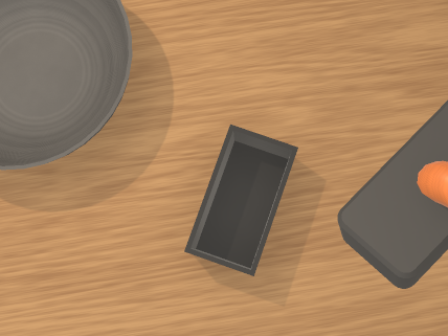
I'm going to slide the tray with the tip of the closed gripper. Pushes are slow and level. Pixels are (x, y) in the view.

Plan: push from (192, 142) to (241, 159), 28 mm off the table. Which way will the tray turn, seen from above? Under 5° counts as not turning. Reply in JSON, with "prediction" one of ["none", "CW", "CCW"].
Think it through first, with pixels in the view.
In the view, it goes mostly right.
The center of mass is at (242, 202).
The push's line passes above the center of mass.
Pushing right, above the center of mass, turns it clockwise.
Answer: {"prediction": "CW"}
